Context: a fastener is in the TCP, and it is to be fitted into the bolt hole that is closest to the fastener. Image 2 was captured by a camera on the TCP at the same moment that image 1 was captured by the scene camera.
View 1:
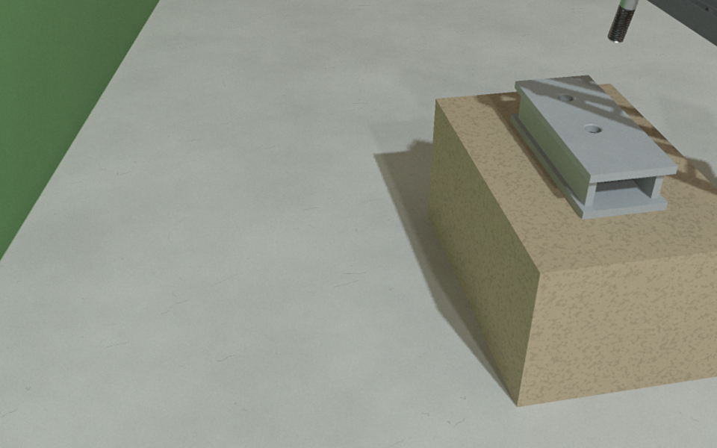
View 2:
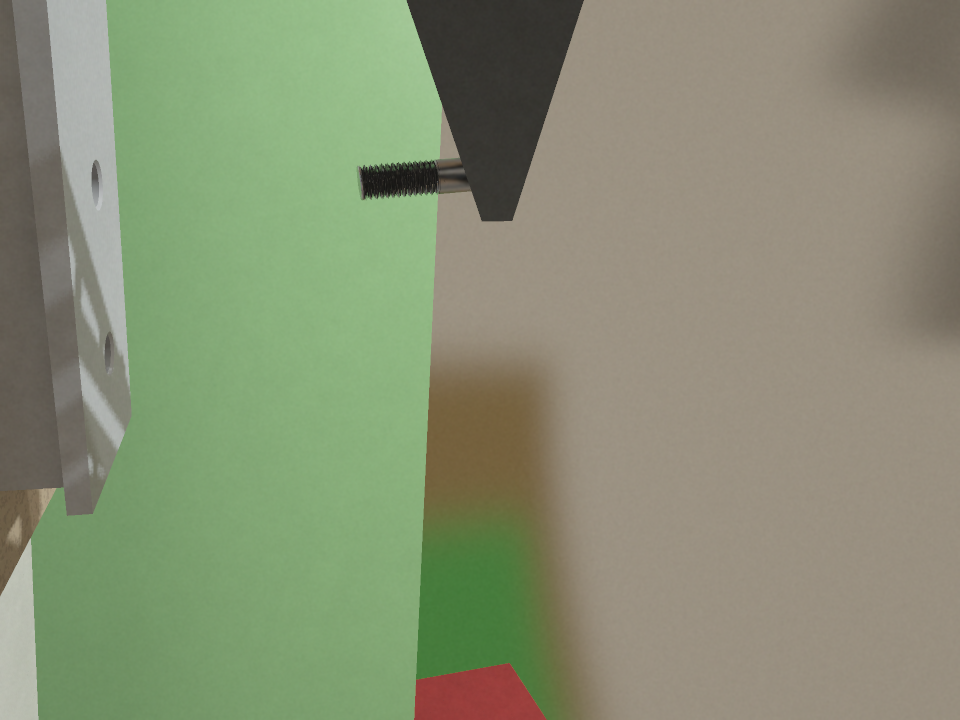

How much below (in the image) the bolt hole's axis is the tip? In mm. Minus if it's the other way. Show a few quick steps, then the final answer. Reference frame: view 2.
Tip at [359, 183], bolt hole at [97, 185]
Gap along the axis ≈ 38.4 mm
Pushed straight in, it lands at [96, 155]
Its miss has a component of 30.1 px toward the top of the picture
Scale that way ≈ 7.06 px/mm
Offset = 30.1 / 7.06 = 4.3 mm
So: -4.3

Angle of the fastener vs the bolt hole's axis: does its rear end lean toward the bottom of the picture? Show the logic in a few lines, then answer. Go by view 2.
Tip at [359, 183]
10 mm back along its center line: [417, 178]
If it were straight, that would be at [416, 189]
The difference has a component of 10.8 px toward the top of the picture
At about 5.98 px/mm, that's 10.8 / 5.98 = 1.8 mm
Its rear end leans asin(1.8 / 10) = 10° that way, so its tip points toward the bottom of the picture
So: No

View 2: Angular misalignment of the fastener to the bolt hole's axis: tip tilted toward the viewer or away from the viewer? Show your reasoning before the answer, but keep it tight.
If it were straight, the fastener would be seen about 99° from end-on
It's seen about 94° from end-on
Its rear end leans 99 - 94 = 5° toward the viewer, so its tip points away from the viewer
So: Away
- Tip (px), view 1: [615, 38]
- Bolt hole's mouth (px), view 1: [593, 128]
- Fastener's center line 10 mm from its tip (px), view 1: [624, 13]
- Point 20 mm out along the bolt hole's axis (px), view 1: [602, 80]
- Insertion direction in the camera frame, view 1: [-0.01, 0.81, 0.58]
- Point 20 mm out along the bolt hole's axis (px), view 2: [242, 198]
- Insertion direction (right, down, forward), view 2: [-0.94, -0.01, -0.35]
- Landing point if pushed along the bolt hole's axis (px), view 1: [596, 133]

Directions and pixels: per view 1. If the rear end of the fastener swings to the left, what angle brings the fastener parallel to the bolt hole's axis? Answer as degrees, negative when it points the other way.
+8

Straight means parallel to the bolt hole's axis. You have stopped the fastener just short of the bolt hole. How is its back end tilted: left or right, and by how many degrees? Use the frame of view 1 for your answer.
Right, 8°
